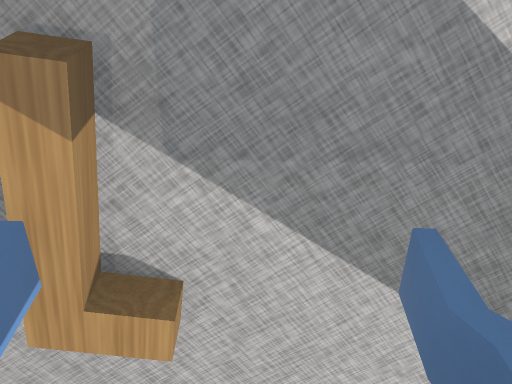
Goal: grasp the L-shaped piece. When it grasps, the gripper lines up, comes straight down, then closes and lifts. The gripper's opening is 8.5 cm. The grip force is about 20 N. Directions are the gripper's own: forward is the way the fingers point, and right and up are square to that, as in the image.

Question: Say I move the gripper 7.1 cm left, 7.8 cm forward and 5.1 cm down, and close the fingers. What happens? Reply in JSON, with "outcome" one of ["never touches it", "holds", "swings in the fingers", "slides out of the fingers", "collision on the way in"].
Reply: {"outcome": "holds"}
